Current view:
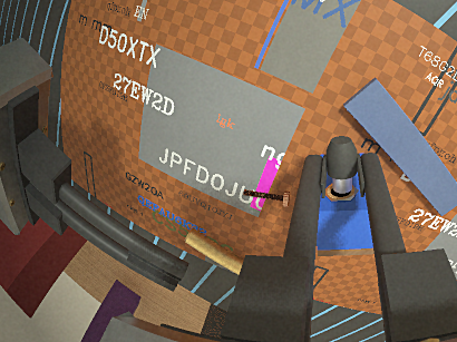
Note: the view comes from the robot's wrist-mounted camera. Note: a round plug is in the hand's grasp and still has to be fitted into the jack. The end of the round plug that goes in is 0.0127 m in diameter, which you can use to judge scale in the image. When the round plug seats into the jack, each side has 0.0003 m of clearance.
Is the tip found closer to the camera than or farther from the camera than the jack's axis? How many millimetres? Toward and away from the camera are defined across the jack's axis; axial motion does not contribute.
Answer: farther, 1.0 mm
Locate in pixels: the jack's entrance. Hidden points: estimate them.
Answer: (340, 191)
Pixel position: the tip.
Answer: (342, 190)
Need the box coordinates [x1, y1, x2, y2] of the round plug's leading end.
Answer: [336, 186, 349, 194]
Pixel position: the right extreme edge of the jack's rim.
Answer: (351, 190)
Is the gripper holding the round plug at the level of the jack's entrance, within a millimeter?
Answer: yes
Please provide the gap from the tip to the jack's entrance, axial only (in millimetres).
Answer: 0.2 mm
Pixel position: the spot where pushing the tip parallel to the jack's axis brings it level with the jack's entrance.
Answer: (342, 190)
